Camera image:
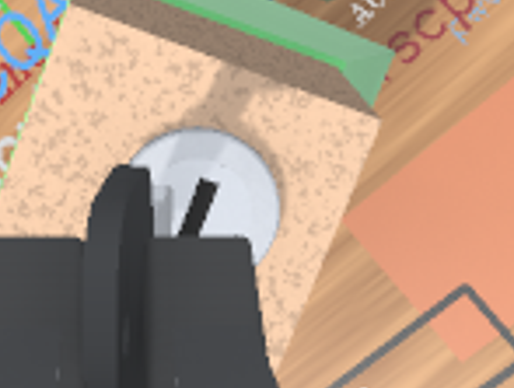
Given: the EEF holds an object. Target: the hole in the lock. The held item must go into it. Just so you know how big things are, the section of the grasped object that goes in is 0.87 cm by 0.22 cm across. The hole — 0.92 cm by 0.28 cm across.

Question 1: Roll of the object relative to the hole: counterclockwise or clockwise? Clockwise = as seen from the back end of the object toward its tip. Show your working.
Across its tip, its midline runs from [157, 198] to [173, 199]
Matched to the hole, that would run from [157, 195] to [172, 202]
So it's rolled about 21° counterclockwise
=> counterclockwise
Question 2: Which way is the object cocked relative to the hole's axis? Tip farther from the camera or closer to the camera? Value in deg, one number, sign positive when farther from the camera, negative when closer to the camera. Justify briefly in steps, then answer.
Tip at [165, 198]
50 mm back along its center line: [100, 354]
If it were straight, that would be at [169, 377]
The difference has a component of 24.5 px closer to the camera
At about 10.73 px/mm, that's 24.5 / 10.73 = 2.3 mm
Its back end leans asin(2.3 / 50) = 3° that way, so its tip points farther from the camera
=> 3
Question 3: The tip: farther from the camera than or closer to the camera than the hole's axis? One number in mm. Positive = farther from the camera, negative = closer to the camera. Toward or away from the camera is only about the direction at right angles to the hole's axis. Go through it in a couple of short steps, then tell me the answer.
Tip at [165, 198], hole at [197, 211]
Gap along the axis ≈ 0.3 mm
Pushed straight in, it lands at [165, 198]
Its miss has a component of 15.5 px closer to the camera
Scale that way ≈ 7.19 px/mm
Offset = 15.5 / 7.19 = 2.2 mm
=> -2.2
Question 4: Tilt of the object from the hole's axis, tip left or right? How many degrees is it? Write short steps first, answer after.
Tip at [165, 198]
50 mm back along its center line: [100, 354]
If it were straight, that would be at [169, 377]
The difference has a component of 66.8 px left
At about 11.32 px/mm, that's 66.8 / 11.32 = 5.9 mm
Its back end leans asin(5.9 / 50) = 7° that way, so its tip points right
=> 7° right
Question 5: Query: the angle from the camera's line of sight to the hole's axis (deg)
19
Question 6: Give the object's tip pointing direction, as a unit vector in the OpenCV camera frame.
[0.17, -0.10, 0.98]
